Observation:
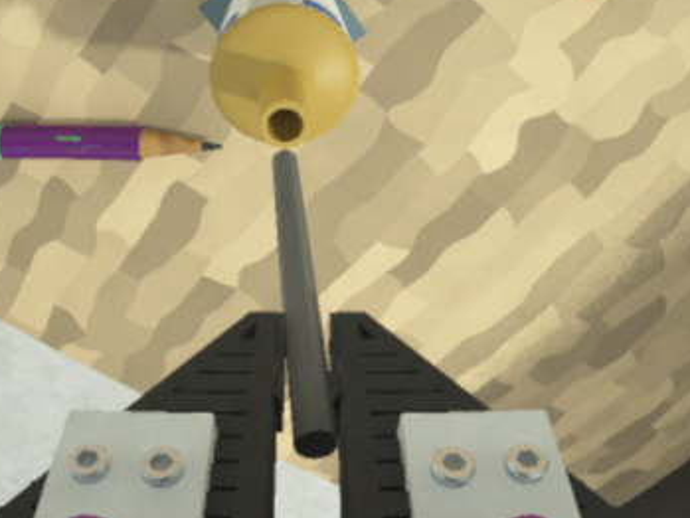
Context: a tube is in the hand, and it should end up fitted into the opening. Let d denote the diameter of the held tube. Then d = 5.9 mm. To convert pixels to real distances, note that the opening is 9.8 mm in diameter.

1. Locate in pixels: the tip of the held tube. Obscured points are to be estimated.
(284, 161)
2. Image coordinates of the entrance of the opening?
(285, 125)
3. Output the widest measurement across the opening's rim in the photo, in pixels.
37
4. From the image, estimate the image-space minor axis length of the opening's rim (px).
34
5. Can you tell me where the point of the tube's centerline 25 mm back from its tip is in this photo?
(290, 216)
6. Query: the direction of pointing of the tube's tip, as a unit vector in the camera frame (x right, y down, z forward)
[-0.08, -0.62, 0.78]
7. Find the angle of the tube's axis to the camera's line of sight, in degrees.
25
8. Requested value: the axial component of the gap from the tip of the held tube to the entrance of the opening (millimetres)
25.1
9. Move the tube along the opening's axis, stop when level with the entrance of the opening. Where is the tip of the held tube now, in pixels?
(283, 120)
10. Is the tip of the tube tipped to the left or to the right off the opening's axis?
Left
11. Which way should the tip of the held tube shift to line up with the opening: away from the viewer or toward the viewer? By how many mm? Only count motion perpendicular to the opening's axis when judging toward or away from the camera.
1.3 mm away
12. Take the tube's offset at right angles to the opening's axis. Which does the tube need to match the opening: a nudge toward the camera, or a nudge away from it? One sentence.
It needs a nudge away from the camera.
